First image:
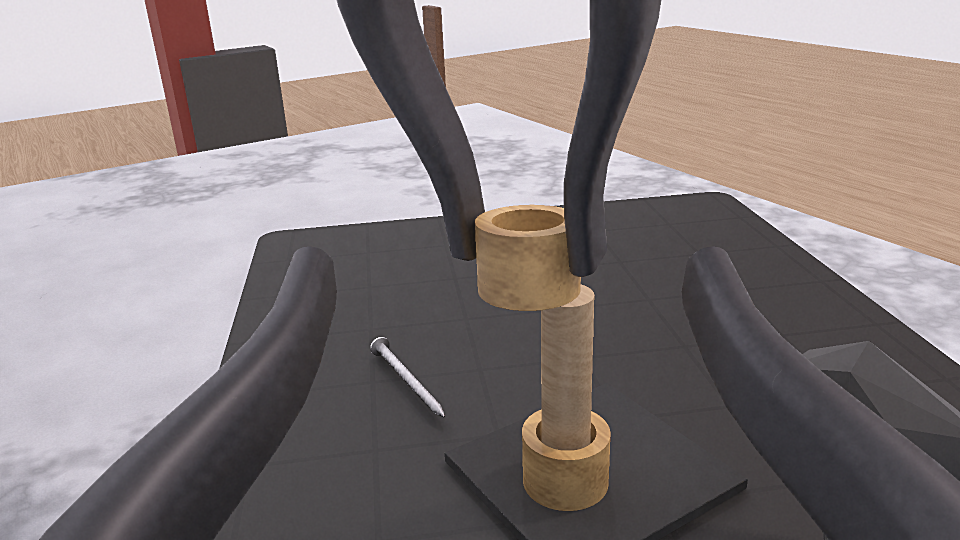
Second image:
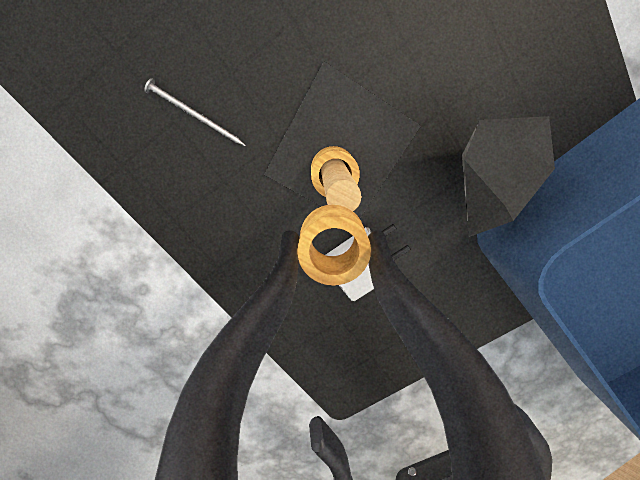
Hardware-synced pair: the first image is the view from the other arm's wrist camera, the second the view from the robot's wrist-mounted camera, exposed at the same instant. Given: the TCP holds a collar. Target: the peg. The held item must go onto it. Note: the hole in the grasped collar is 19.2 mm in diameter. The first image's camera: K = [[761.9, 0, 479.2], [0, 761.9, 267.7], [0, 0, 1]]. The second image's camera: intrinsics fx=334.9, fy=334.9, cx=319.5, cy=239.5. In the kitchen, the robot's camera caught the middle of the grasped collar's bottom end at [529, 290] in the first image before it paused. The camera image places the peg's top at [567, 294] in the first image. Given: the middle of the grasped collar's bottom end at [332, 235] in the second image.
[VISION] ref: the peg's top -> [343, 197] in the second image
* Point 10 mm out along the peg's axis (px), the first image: [567, 263]
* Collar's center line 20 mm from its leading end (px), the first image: [527, 220]
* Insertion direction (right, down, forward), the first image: [0.04, 0.90, 0.42]
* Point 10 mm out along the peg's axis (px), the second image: [346, 203]
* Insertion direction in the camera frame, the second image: [-0.03, -0.38, 0.93]
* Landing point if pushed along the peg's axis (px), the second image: [331, 229]
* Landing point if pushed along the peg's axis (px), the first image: [529, 314]

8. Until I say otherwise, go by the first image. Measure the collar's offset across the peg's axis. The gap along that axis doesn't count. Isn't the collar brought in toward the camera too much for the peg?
Yes

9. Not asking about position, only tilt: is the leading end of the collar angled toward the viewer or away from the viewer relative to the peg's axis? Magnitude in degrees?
Toward, 4 degrees

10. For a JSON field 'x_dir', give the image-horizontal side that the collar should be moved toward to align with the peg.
right

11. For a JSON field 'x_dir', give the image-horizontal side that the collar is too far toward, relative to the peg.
left

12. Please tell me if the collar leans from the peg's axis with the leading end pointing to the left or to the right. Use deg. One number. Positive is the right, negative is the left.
0

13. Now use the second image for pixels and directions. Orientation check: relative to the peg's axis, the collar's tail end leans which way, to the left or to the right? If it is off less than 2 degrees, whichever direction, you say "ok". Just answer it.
ok
